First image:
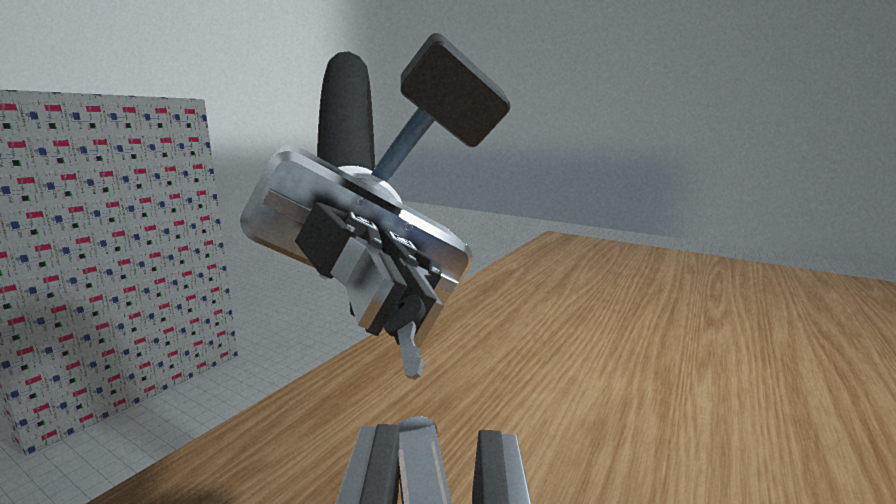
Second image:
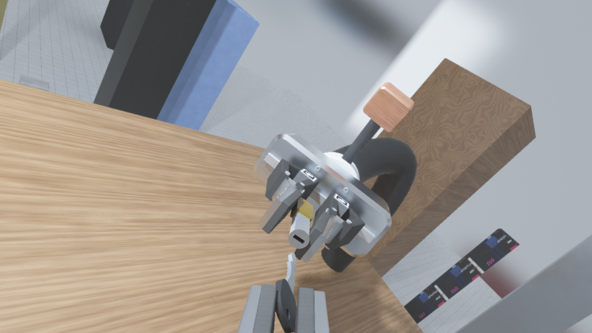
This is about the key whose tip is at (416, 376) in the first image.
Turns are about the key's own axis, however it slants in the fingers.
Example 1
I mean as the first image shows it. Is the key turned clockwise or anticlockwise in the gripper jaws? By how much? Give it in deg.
clockwise, 25°
